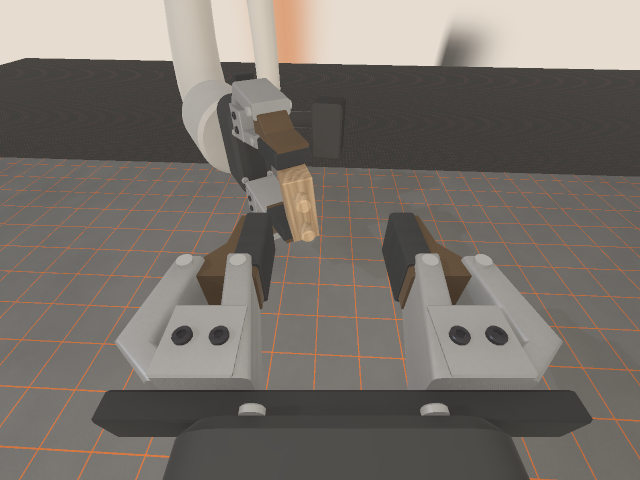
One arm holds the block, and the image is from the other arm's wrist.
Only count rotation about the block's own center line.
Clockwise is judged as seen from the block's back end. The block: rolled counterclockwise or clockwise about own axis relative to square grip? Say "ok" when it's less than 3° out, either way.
Clockwise
